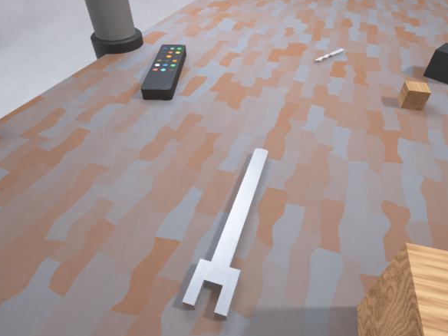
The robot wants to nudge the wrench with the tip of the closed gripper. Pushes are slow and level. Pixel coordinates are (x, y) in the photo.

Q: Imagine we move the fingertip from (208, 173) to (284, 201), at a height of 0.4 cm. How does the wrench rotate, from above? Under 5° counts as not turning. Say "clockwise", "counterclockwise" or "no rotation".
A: clockwise
